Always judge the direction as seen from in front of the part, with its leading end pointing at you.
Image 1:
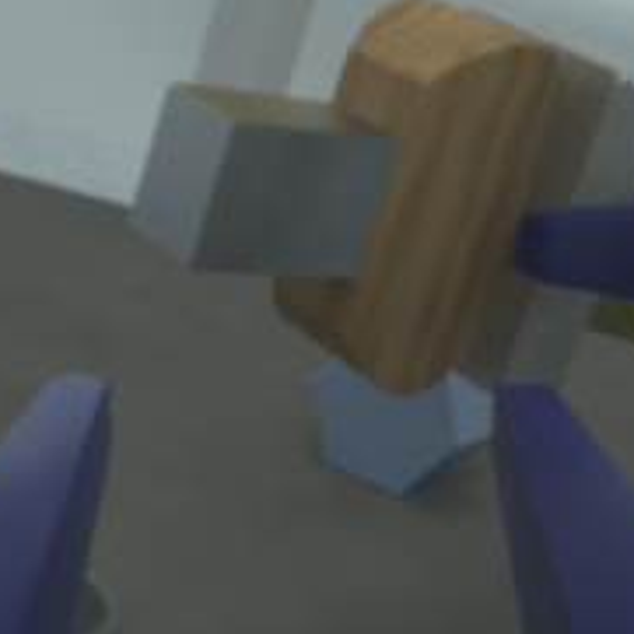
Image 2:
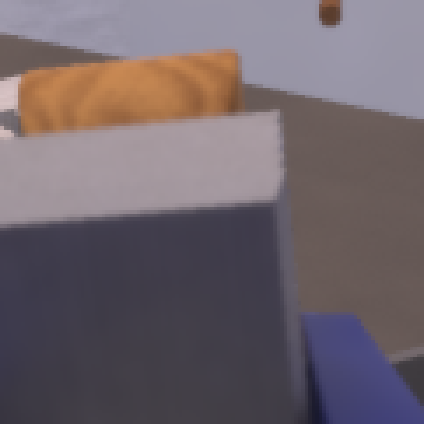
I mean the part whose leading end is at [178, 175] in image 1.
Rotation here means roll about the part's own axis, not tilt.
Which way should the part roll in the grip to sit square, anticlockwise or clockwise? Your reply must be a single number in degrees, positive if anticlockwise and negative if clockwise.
7
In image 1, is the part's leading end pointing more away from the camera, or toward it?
toward
